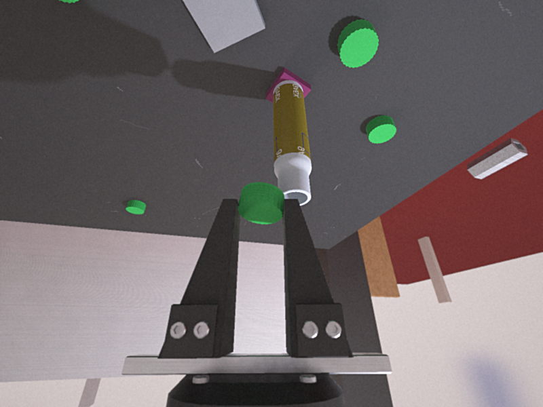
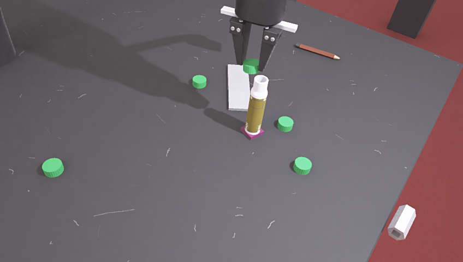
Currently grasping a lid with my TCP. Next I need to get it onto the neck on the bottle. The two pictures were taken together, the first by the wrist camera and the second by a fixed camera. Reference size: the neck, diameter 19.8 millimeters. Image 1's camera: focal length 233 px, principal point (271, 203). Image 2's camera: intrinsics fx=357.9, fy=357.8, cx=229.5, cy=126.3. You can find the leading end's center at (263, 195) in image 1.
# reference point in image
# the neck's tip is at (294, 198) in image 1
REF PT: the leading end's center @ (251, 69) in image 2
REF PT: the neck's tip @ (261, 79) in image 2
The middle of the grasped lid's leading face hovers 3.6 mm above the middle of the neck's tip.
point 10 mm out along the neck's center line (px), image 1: (295, 213)
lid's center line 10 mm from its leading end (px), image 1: (260, 210)
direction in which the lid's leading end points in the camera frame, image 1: [0.13, -0.84, 0.53]
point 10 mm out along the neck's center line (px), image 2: (262, 73)
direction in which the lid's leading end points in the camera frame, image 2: [0.02, 0.78, 0.62]
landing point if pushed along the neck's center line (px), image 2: (251, 71)
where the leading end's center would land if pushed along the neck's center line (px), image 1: (263, 190)

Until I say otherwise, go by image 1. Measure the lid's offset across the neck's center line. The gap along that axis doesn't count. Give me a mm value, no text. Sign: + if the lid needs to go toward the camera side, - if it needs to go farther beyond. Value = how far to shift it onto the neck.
-10.7

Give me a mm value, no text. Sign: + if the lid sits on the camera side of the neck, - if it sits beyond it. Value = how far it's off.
10.7

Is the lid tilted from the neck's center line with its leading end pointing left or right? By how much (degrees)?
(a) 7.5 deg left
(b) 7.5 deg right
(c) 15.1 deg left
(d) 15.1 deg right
b

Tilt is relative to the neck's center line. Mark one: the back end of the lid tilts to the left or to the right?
left

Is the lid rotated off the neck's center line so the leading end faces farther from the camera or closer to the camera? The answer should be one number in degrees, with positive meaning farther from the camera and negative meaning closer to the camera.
3.5

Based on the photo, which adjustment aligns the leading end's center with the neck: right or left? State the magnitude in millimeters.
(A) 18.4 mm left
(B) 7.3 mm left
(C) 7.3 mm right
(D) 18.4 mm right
D

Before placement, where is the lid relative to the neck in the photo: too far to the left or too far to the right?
It's too far to the left.
